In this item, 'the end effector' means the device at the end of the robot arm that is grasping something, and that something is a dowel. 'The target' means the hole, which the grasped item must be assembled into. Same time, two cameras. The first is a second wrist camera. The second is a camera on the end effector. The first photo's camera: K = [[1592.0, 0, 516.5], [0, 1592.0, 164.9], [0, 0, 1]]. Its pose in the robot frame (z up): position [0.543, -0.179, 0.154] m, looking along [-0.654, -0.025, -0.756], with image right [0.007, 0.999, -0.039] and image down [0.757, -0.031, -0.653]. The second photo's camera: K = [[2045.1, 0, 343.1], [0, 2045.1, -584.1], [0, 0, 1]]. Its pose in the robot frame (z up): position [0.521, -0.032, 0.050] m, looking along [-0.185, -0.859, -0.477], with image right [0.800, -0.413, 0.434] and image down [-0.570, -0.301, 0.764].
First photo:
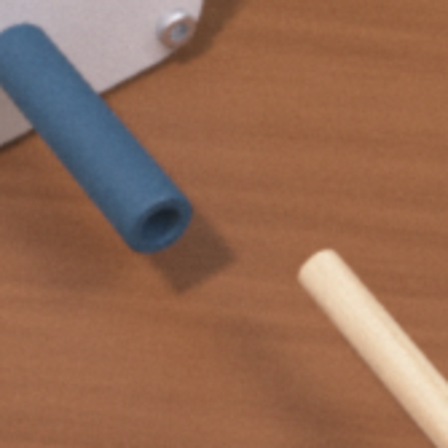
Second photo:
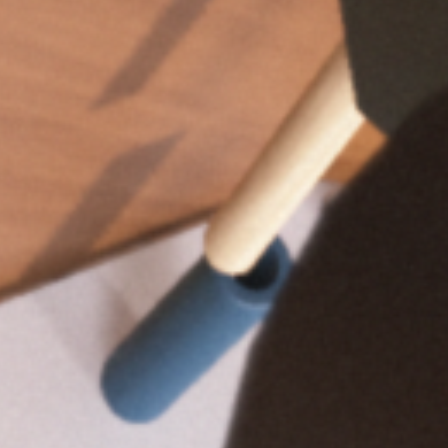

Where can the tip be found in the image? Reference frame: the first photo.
[317, 268]
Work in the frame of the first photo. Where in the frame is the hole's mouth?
[161, 226]
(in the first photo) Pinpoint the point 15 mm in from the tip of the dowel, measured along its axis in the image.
[397, 361]
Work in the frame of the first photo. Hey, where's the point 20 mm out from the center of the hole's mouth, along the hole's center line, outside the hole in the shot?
[254, 339]
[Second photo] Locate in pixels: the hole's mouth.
[254, 263]
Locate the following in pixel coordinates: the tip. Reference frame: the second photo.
[229, 244]
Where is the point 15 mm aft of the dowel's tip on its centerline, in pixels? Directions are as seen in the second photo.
[286, 167]
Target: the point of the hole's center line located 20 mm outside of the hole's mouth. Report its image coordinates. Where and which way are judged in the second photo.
[332, 185]
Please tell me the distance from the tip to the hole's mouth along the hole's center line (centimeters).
1.70
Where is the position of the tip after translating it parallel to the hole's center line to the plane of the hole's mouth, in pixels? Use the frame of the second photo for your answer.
[167, 310]
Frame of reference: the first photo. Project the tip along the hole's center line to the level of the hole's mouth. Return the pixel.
[236, 177]
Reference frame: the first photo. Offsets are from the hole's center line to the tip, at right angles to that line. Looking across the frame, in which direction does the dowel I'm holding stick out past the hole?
To the right.
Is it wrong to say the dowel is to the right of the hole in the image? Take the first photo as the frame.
No
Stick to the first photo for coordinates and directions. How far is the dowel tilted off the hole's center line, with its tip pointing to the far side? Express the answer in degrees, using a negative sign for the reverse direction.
-4
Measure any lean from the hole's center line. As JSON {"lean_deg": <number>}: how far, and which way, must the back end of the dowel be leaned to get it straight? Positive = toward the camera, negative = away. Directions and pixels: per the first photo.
{"lean_deg": 4}
